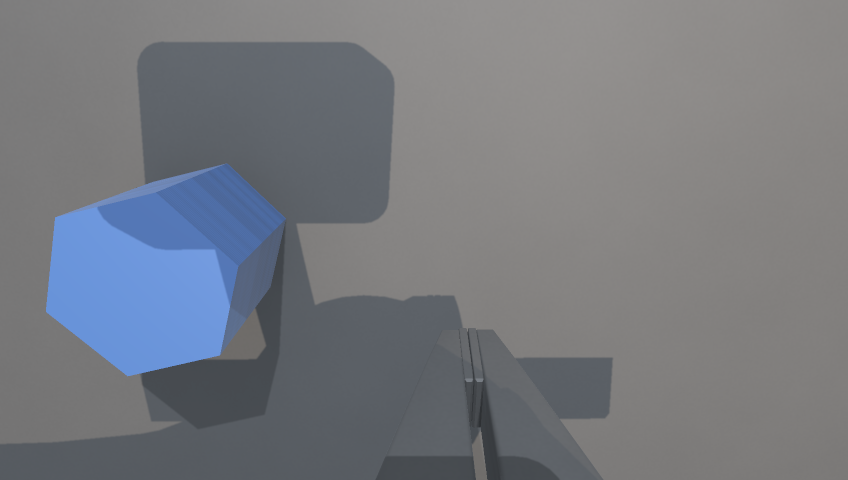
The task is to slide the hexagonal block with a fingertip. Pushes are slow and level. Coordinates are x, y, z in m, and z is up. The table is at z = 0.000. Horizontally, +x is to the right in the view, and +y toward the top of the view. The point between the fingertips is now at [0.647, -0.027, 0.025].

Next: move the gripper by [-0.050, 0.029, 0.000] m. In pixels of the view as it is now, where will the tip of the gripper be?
[223, 222]

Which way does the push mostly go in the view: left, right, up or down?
left

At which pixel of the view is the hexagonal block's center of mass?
[182, 258]

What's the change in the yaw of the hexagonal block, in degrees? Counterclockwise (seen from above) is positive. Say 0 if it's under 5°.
25

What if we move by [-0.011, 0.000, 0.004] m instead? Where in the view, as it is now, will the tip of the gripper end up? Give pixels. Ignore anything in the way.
[414, 359]

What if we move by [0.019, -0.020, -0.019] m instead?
[531, 384]

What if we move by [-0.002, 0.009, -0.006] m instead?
[454, 300]

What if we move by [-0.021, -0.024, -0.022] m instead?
[381, 388]
